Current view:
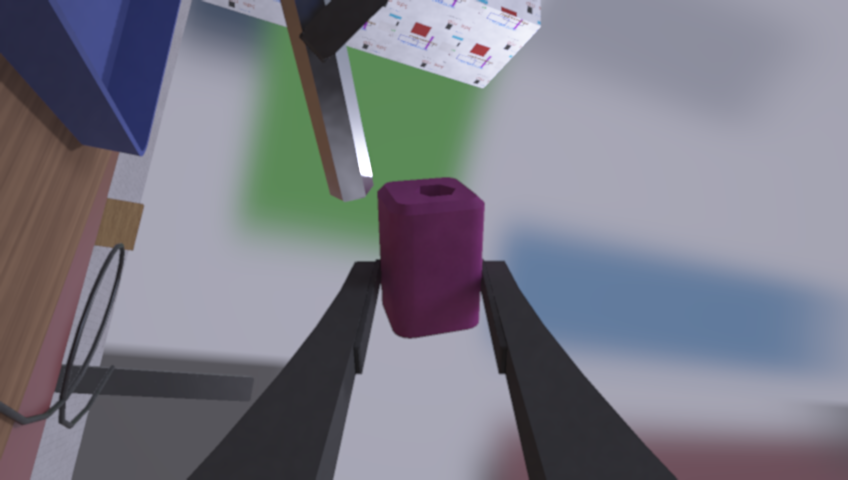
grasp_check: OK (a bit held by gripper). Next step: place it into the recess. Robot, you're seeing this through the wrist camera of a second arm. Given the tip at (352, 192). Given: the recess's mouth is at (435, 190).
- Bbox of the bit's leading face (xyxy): [334, 183, 370, 201]
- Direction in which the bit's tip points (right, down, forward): [0.12, 0.82, 0.56]
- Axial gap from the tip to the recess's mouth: 1.1 mm
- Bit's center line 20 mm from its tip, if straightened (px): (346, 97)
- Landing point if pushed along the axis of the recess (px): (352, 196)

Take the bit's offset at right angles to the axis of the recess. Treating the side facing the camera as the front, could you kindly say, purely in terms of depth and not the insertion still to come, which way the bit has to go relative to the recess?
Toward the back

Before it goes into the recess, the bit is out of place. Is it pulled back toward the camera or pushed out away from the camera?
Pulled back

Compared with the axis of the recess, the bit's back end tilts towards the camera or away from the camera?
Towards
